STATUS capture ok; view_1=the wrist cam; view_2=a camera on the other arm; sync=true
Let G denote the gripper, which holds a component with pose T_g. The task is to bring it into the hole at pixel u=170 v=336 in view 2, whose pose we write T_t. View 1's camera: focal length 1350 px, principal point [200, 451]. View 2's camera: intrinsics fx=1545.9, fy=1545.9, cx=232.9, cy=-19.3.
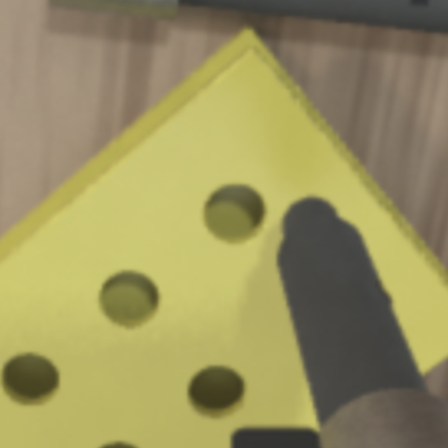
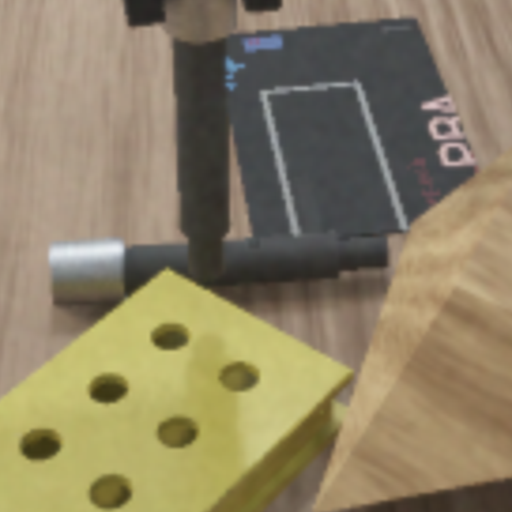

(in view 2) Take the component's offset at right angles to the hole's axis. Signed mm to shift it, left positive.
7 mm
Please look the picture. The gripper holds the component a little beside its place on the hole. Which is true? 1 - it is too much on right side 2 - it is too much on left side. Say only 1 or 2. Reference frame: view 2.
1
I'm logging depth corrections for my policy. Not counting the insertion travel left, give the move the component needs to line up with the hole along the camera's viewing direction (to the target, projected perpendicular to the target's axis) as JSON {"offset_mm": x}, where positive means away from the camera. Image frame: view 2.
{"offset_mm": -4}
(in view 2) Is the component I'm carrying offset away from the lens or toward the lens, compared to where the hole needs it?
It's offset away from the lens.
